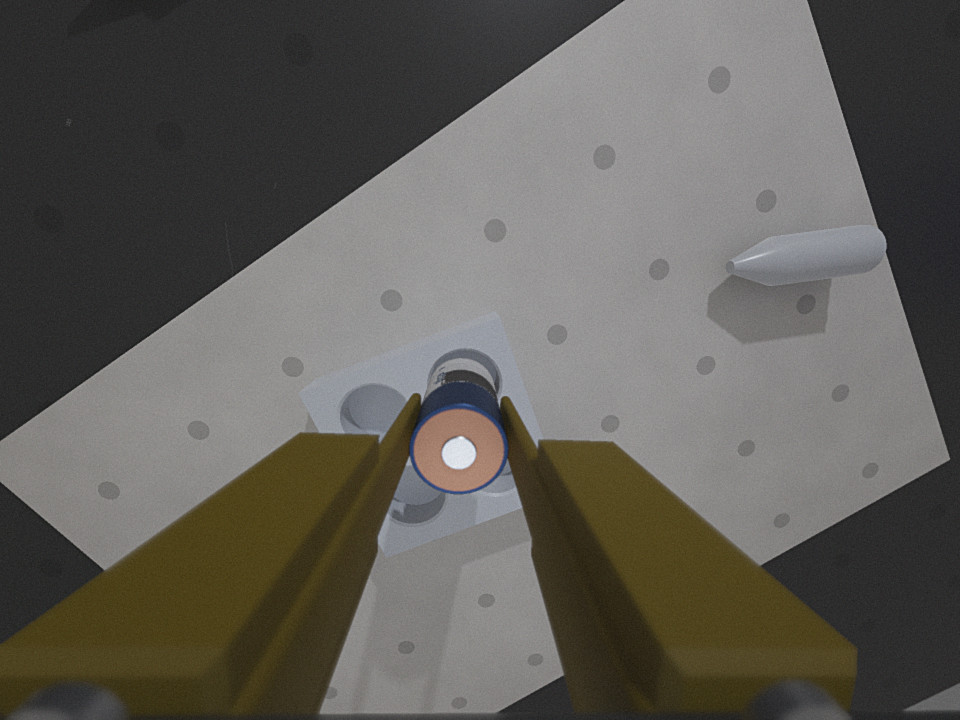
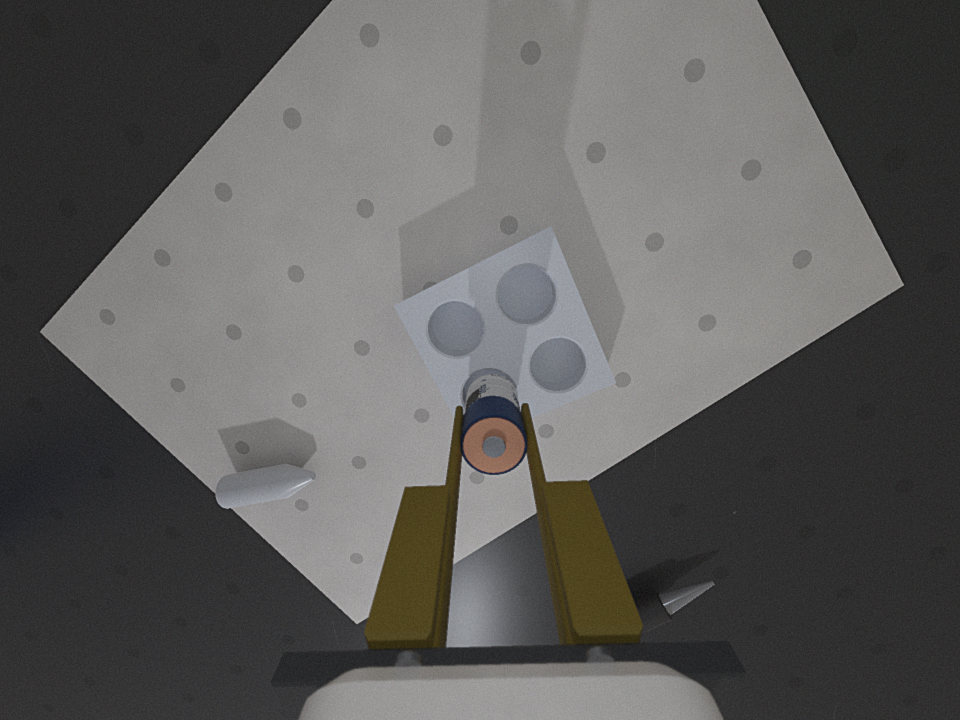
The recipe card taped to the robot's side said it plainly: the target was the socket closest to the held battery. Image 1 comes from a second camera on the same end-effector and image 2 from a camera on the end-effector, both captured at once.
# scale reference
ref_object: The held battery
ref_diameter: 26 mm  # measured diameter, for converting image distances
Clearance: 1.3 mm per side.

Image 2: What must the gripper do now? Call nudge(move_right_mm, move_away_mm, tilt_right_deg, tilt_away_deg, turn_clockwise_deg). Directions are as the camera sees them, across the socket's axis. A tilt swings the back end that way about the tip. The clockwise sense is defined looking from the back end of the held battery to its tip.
nudge(-1.5, 0.7, -2, 0, 0)
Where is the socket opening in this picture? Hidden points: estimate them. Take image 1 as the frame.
(465, 385)
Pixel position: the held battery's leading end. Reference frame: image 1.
(461, 390)
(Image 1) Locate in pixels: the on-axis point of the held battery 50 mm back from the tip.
(459, 451)
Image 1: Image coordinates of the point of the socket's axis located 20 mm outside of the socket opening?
(466, 402)
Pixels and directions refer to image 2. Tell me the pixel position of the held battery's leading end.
(491, 397)
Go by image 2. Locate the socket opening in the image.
(489, 395)
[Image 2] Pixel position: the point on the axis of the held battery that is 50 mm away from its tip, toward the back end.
(493, 445)
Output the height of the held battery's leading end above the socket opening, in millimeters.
5 mm
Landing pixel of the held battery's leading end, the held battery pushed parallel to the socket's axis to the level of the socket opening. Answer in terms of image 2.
(491, 394)
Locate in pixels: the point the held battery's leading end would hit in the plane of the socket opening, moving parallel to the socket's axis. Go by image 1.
(461, 386)
